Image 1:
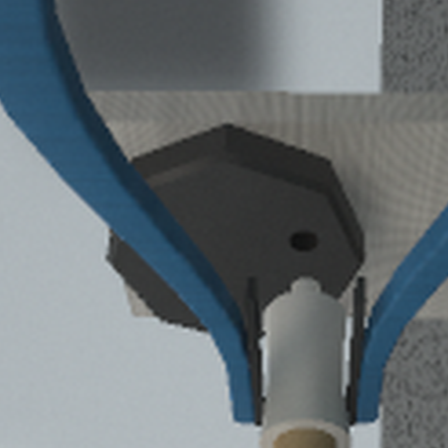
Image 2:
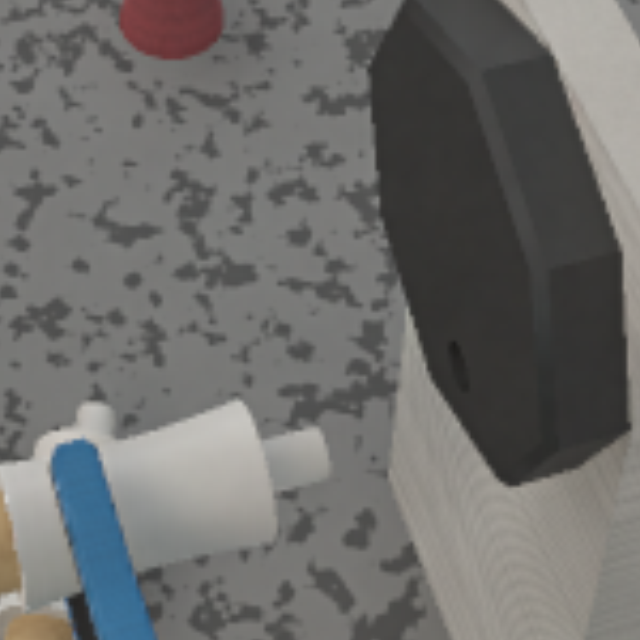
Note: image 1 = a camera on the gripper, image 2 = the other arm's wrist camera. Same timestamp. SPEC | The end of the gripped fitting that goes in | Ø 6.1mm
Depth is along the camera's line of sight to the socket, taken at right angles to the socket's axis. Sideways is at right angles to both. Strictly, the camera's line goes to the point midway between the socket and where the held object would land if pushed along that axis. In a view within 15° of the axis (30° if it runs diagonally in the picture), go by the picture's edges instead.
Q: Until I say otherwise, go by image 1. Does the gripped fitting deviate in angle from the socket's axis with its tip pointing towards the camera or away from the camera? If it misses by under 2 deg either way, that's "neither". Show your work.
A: If it were straight, the gripped fitting would be seen about 47° from end-on
It's seen about 47° from end-on
Its back end leans 47 - 47 = 0°
Answer: neither
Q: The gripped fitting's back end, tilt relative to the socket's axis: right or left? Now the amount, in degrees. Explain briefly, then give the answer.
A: Tip at (305, 287)
30 mm back along its center line: (305, 409)
If it were straight, that would be at (305, 409)
The difference has a component of 0.0 px left
At about 5.47 px/mm, that's 0.0 / 5.47 = 0.0 mm
Its back end leans asin(0.0 / 30) = 0° that way
Answer: 0 deg
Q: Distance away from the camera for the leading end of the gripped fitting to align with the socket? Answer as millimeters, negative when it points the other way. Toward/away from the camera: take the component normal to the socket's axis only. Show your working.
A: Image 1: tip at (305, 287), socket at (303, 241)
Image 2: tip at (322, 452), socket at (458, 366)
Let g be the gap along the axis, d the offset away from image 1's camera, and s the offset to the right in image 1
s ≈ 0.3 mm
In image 1 it looks 9.2 mm out along the axis: 0.69 g + 0.72 d = 9.2
In image 2 it looks 18.2 mm out along the axis: 0.96 g + 0.14 d + 0.23 s = 18.2
Solving: g = 19.8 mm, d = -6.2 mm
Answer: 6.2
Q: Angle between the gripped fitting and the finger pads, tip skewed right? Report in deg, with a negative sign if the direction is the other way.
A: 0
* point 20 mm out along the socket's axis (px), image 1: (303, 309)
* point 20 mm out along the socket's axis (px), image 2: (303, 408)
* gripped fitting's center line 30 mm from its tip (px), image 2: (75, 520)
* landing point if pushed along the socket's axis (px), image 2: (476, 409)
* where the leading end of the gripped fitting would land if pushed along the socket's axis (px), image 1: (305, 220)
